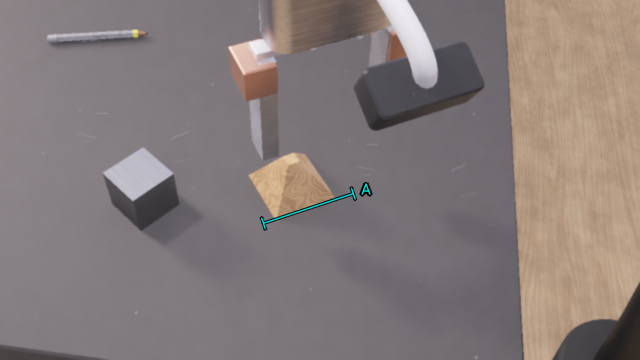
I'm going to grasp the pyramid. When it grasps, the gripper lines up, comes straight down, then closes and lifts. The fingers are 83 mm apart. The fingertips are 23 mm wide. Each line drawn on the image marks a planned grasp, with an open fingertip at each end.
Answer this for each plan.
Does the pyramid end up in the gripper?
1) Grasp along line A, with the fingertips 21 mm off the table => No.
